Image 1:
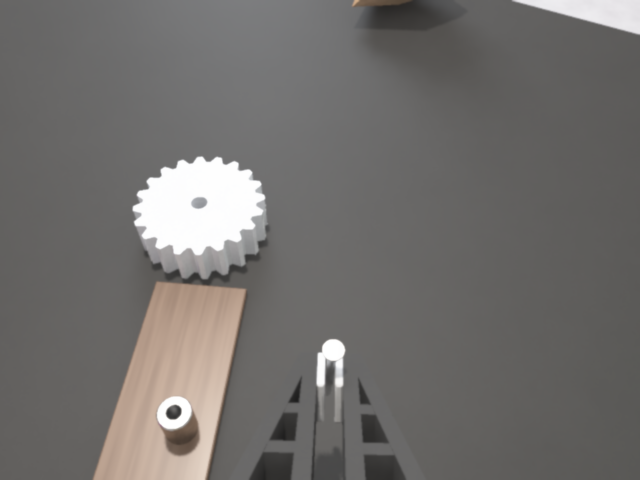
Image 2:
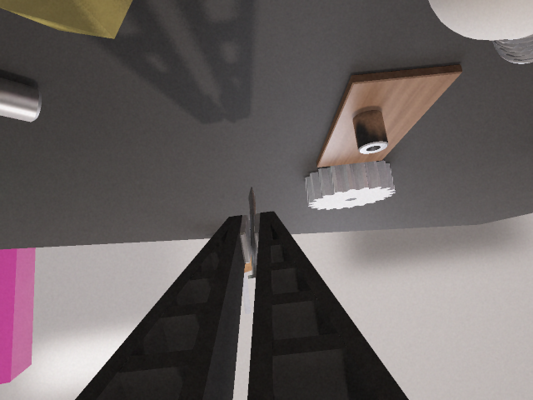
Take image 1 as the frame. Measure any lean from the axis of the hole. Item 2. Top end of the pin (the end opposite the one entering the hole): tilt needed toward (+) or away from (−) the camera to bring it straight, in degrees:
-6°
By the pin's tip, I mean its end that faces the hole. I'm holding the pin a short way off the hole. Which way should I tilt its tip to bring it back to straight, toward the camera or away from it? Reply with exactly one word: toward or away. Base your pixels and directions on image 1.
toward
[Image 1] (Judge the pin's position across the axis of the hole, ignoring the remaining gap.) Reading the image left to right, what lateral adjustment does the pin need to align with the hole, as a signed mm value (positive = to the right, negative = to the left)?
-39.1 mm
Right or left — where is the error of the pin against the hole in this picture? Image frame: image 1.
Right
